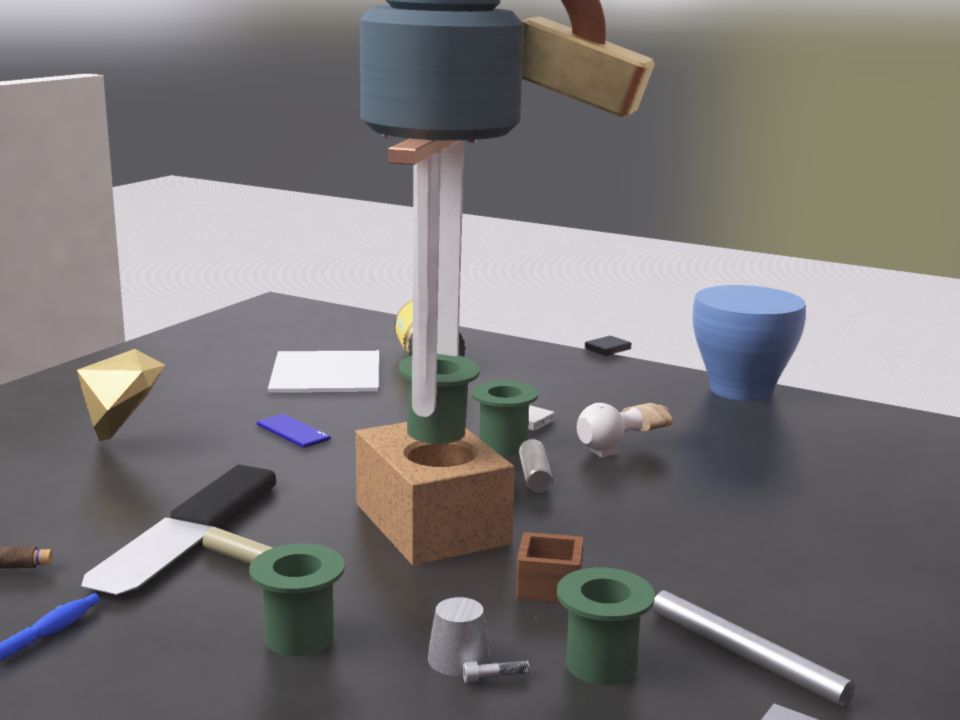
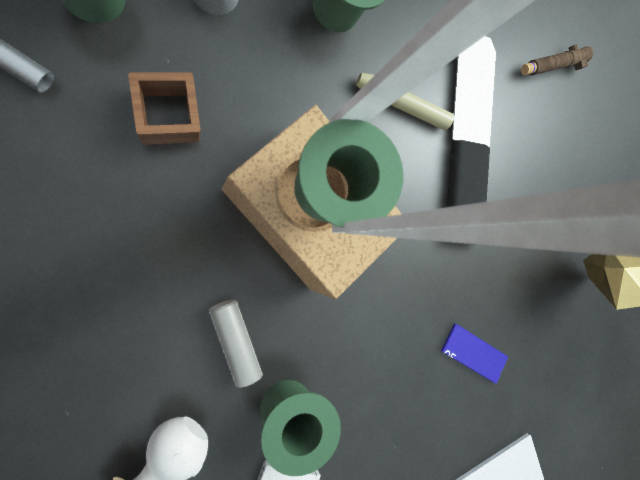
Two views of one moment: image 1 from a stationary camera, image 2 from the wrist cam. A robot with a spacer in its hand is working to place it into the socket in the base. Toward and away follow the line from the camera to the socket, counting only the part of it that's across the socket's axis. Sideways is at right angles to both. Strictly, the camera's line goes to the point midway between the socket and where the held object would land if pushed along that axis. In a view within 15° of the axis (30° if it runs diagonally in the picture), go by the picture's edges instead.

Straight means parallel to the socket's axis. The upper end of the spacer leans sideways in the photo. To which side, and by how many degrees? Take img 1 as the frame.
Right, 2°
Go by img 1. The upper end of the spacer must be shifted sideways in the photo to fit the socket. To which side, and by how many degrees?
Left, 2°
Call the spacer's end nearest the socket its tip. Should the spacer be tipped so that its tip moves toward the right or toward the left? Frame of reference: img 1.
Its tip should move toward the right.
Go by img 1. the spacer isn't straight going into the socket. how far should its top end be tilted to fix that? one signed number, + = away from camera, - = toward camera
+2°
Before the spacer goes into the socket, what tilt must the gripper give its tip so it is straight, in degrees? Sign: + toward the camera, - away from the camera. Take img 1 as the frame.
+2°
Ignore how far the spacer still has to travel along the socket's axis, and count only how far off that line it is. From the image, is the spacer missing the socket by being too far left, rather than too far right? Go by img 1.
Yes
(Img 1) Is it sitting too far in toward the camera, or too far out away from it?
Too far out away from it
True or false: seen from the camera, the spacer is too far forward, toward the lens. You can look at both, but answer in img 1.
False
